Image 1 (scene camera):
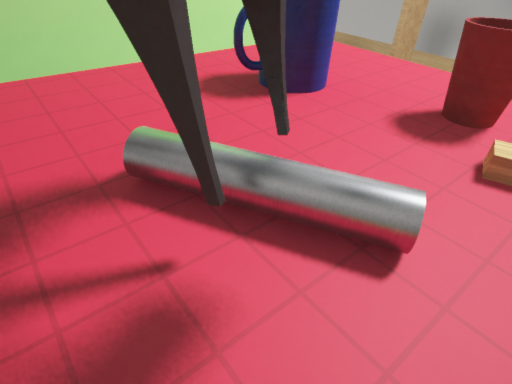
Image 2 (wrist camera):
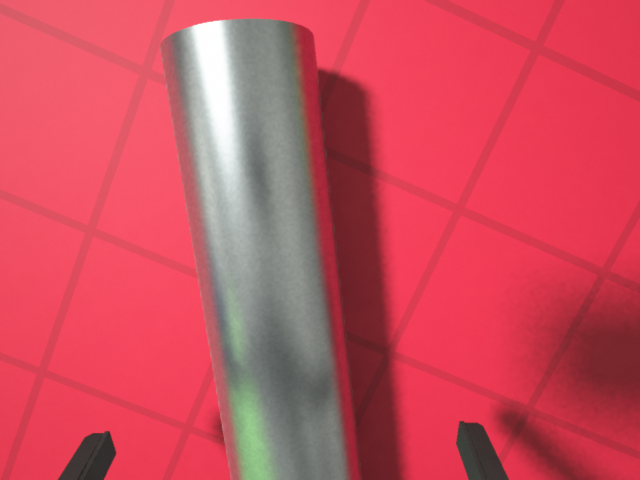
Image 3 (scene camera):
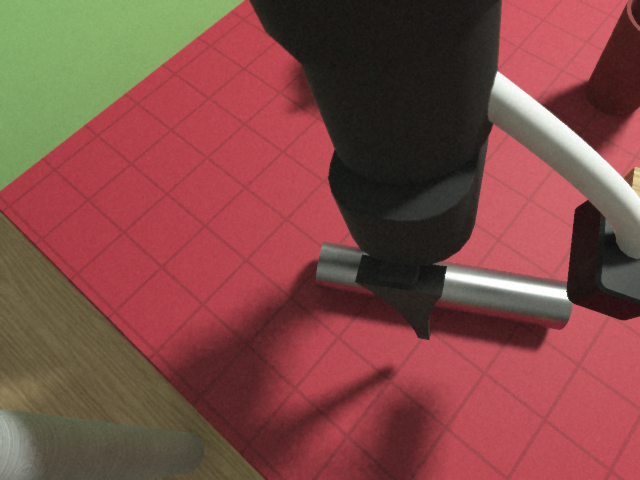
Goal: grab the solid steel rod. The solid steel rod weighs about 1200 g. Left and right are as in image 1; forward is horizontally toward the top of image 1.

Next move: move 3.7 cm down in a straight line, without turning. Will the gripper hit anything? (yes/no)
yes
